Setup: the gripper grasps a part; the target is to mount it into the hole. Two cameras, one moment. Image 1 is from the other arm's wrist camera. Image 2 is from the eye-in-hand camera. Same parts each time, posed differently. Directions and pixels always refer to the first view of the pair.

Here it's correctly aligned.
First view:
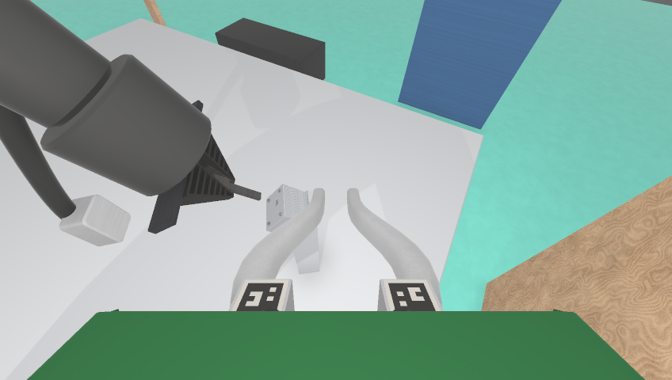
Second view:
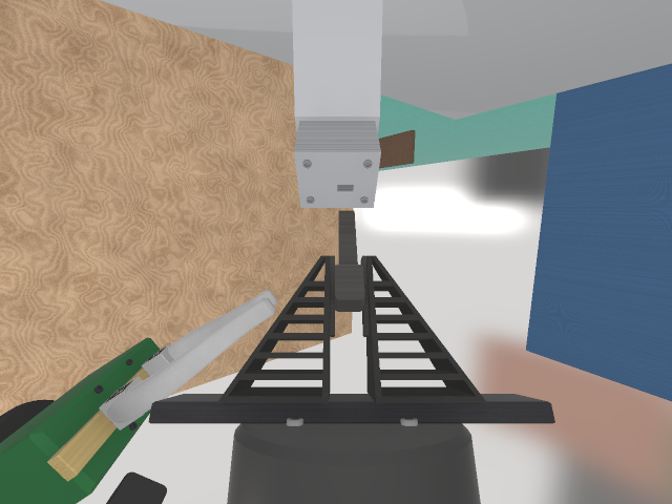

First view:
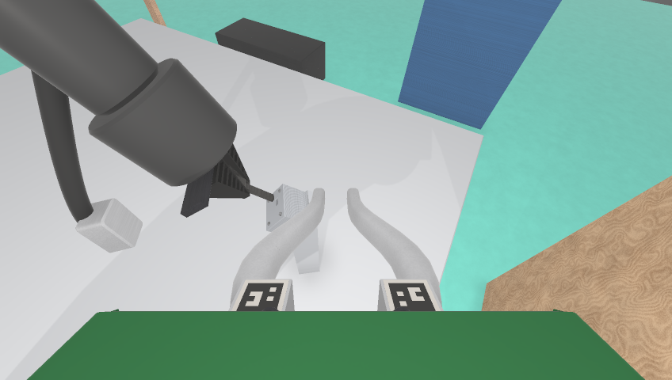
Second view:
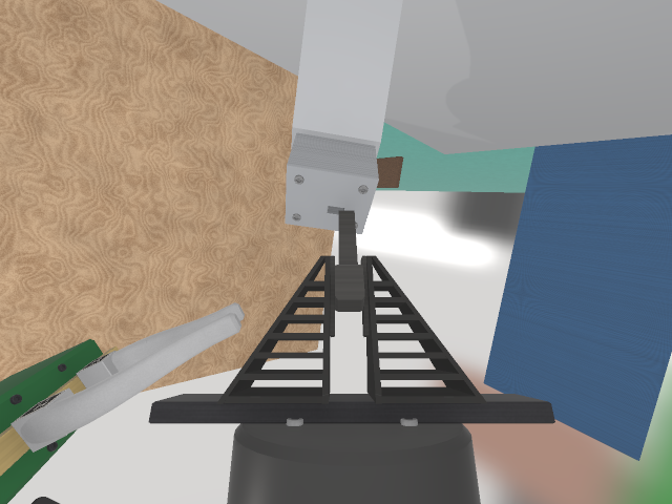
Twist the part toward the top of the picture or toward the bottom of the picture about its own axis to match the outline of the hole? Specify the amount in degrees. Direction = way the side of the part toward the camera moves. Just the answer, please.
9° down
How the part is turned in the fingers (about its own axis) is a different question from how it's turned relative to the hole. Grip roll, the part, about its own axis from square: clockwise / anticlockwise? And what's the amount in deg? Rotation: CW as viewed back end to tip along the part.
0°
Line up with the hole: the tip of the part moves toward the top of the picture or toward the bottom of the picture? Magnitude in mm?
2.5 mm down
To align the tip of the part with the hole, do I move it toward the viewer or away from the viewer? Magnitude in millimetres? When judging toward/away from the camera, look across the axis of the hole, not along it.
4.4 mm toward
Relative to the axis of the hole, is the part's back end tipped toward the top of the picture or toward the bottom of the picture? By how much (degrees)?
4° up
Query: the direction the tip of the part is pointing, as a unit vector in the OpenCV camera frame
[0.71, 0.36, 0.61]
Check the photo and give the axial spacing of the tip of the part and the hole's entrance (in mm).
2.8
